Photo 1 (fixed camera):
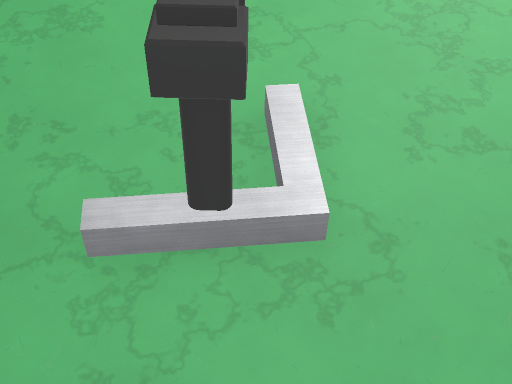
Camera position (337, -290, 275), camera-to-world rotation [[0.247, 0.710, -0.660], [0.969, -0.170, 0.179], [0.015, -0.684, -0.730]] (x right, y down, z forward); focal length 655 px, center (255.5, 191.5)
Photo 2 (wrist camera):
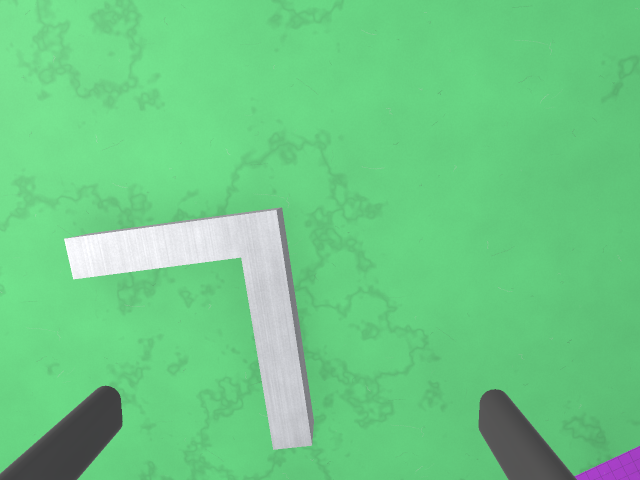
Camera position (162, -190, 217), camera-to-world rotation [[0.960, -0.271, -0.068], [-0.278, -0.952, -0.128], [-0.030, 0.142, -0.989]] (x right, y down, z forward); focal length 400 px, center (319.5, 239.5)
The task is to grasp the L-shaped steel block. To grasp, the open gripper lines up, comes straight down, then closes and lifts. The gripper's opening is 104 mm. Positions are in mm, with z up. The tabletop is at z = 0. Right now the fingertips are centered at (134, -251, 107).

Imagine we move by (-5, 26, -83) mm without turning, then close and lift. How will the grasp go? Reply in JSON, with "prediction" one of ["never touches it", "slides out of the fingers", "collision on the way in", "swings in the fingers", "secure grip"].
{"prediction": "never touches it"}

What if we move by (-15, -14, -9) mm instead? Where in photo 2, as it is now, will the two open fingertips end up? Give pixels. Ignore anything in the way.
(111, 439) and (429, 443)
